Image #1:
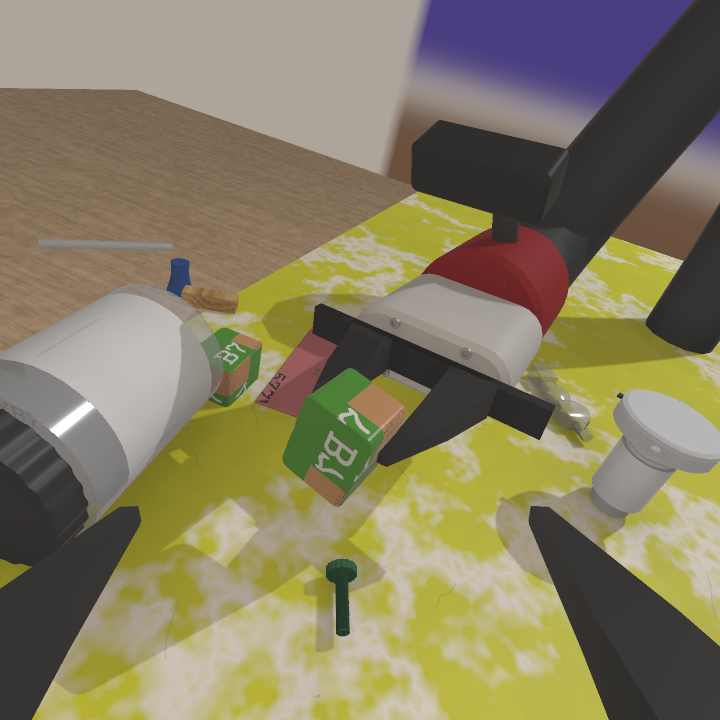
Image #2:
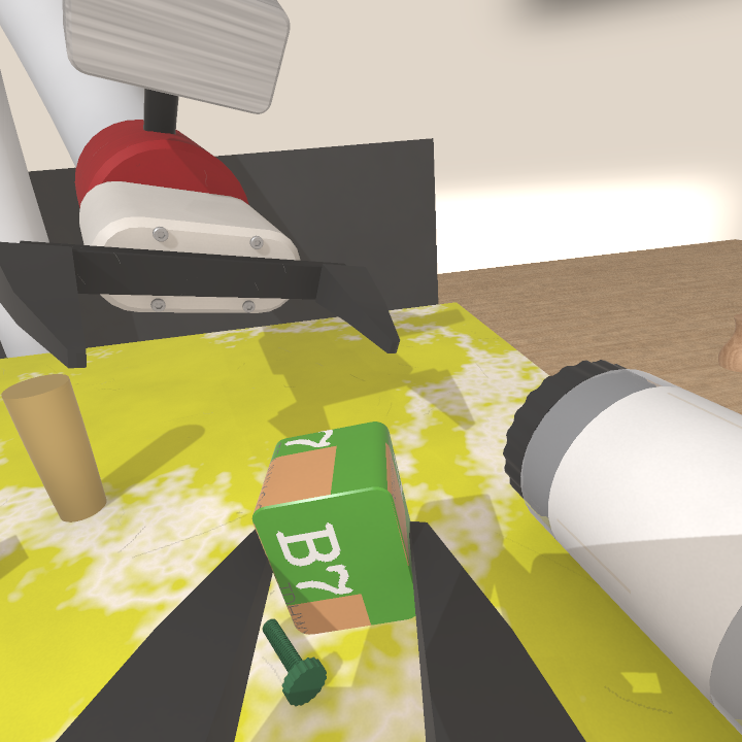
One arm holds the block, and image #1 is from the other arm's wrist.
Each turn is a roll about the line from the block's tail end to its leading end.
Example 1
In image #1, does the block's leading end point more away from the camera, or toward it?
Toward
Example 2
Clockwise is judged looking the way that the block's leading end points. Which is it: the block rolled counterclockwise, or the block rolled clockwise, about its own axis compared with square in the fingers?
Counterclockwise
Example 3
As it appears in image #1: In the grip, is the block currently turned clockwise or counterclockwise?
Clockwise
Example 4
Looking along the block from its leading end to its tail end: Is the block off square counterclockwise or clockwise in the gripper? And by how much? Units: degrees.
12.2 degrees clockwise
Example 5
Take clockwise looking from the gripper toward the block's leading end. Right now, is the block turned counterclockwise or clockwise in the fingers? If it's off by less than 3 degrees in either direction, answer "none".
Counterclockwise
